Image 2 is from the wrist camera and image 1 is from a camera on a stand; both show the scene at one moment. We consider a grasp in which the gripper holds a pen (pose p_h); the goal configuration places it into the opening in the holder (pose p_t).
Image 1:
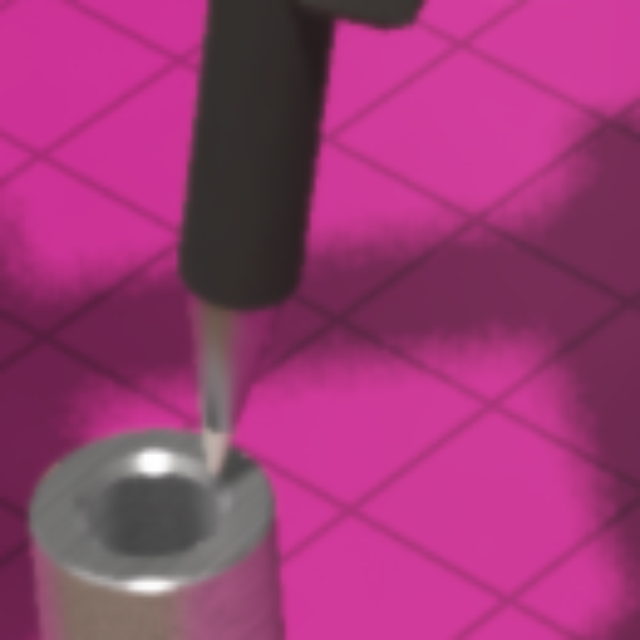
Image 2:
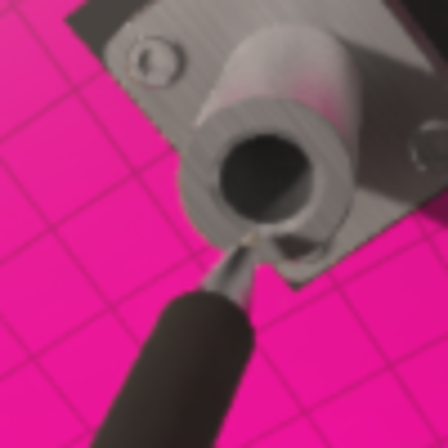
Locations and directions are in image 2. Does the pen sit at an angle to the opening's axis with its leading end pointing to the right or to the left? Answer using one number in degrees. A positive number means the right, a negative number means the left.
+6

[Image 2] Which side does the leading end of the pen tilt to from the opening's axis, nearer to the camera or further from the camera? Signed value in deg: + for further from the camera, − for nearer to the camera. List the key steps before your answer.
Leading end at [255, 233]
30 mm back along its center line: [178, 392]
If it were straight, that would be at [225, 354]
The difference has a component of 50.1 px further from the camera
At about 11.33 px/mm, that's 50.1 / 11.33 = 4.4 mm
Its back end leans asin(4.4 / 30) = 8° that way, so its leading end points nearer to the camera
Final answer: -8

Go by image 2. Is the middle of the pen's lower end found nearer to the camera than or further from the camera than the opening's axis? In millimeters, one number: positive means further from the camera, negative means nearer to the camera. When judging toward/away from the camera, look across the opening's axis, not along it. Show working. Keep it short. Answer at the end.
Image 2: leading end at [255, 233], opening at [266, 182]
Image 1: leading end at [213, 469], opening at [152, 504]
Let g be the gap along the axis, d the offset away from image 2's camera, and s the offset to the right in image 2
s ≈ 0.2 mm
In image 2 it looks 5.2 mm out along the axis: 0.29 g + 0.96 d = 5.2
In image 1 it looks 2.1 mm out along the axis: 0.76 g - 0.04 d + 0.65 s = 2.1
Solving: g = 2.8 mm, d = 4.6 mm
Final answer: +4.6
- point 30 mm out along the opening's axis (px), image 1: [123, 176]
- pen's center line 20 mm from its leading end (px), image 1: [239, 271]
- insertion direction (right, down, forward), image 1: [0.00, 0.73, 0.68]
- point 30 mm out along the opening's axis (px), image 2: [238, 288]
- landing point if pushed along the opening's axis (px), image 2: [257, 225]
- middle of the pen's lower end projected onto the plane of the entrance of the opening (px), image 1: [216, 499]
